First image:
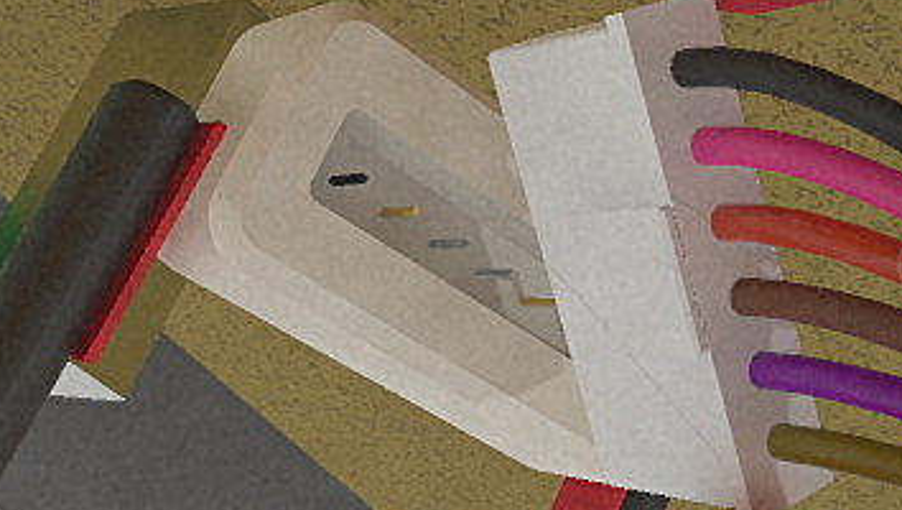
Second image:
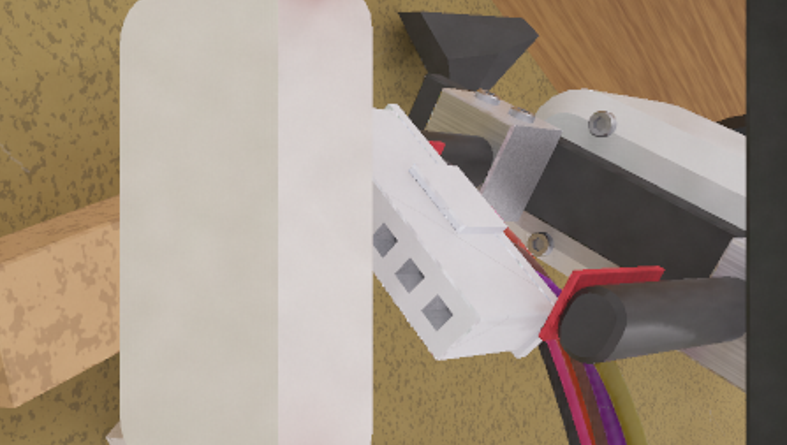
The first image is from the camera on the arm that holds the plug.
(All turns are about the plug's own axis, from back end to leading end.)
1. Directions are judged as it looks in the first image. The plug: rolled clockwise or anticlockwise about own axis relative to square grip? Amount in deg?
Anticlockwise, 18°
